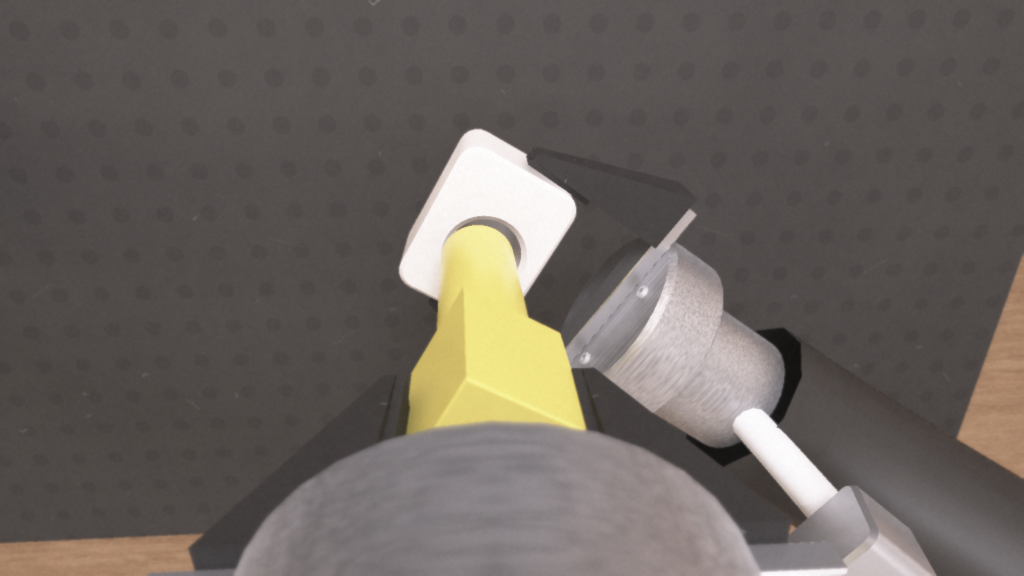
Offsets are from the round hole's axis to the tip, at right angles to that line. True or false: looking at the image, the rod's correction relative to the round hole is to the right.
True
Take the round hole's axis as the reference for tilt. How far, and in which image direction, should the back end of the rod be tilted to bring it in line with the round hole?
2° to the left
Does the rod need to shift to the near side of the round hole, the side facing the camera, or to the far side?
far
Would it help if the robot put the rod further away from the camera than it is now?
Yes
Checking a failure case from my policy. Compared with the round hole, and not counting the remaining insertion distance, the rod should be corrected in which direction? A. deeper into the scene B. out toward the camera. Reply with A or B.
A
